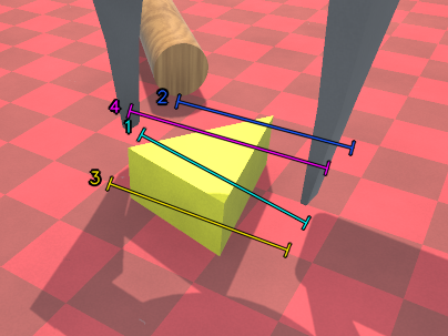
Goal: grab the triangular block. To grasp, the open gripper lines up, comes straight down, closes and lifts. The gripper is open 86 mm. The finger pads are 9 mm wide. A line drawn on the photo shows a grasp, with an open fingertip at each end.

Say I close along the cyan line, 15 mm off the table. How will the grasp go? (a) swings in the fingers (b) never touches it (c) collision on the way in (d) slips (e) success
e
